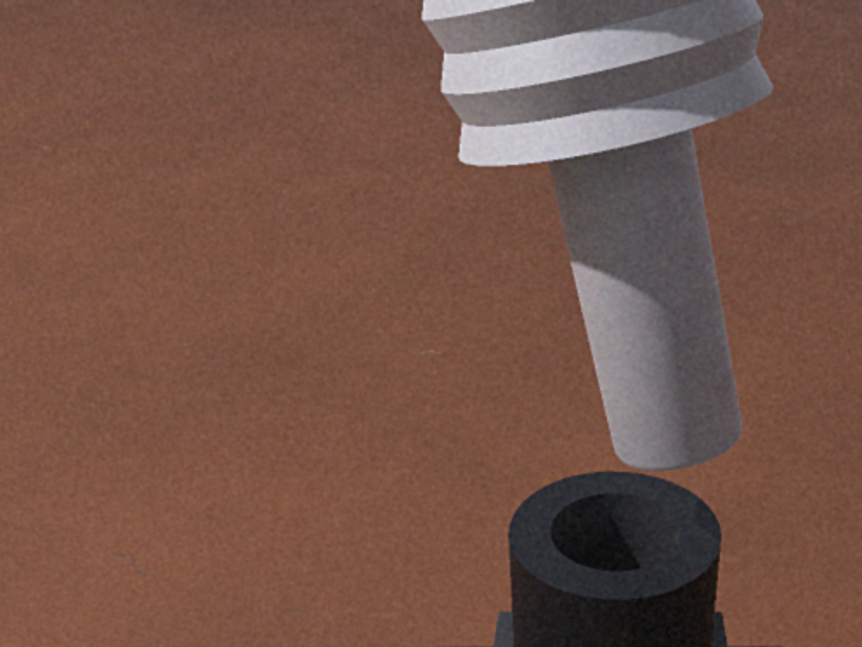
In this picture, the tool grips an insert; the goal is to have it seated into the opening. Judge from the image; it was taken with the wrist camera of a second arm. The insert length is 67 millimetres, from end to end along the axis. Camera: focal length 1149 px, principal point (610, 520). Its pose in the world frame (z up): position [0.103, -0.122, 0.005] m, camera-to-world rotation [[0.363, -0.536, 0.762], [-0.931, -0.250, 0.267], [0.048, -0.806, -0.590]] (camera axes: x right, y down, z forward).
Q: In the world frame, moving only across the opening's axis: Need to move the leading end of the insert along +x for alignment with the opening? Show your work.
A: Move right ≈ -3.6 mm, along [0.32, -0.95, 0.03]
Move farther from the camera ≈ -0.6 mm, along [0.95, 0.32, 0.00]
x: -3.6 × 0.32 + -0.6 × 0.95 = -1.7 mm
Final answer: no

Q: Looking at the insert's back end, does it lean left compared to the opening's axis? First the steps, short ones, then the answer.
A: Tip at (679, 441)
20 mm back along its center line: (607, 85)
If it were straight, that would be at (700, 88)
The difference has a component of 93.7 px left
At about 20.37 px/mm, that's 93.7 / 20.37 = 4.6 mm
Its back end leans asin(4.6 / 20) = 13° that way, so its tip points right
Final answer: yes

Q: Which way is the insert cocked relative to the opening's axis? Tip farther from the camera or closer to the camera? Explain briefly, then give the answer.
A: If it were straight, the insert would be seen about 58° from end-on
It's seen about 66° from end-on
Its back end leans 66 - 58 = 8° farther from the camera, so its tip points closer to the camera
Final answer: closer

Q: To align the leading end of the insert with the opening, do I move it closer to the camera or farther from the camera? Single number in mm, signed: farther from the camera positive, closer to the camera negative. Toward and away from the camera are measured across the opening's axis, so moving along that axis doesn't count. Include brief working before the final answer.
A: Tip at (679, 441), opening at (615, 530)
Gap along the axis ≈ 6.2 mm
Pushed straight in, it lands at (674, 527)
Its miss has a component of 6.0 px farther from the camera
Scale that way ≈ 9.77 px/mm
Offset = 6.0 / 9.77 = 0.6 mm
Final answer: -0.6

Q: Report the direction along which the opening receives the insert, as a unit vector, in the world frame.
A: [0.01, -0.03, -1.00]

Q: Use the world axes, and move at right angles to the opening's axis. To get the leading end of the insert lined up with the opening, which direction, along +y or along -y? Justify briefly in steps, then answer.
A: Move right ≈ -3.6 mm, along [0.32, -0.95, 0.03]
Move farther from the camera ≈ -0.6 mm, along [0.95, 0.32, 0.00]
y: -3.6 × -0.95 + -0.6 × 0.32 = 3.2 mm
Final answer: +y

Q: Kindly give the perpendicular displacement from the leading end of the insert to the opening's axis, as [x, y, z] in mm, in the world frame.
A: [-1.7, 3.2, -0.1]
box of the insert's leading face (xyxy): [615, 414, 743, 472]
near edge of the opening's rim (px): (611, 571)
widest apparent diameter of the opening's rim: 129 px
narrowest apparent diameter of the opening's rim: 78 px
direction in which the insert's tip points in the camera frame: [0.21, 0.86, 0.46]
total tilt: 15°
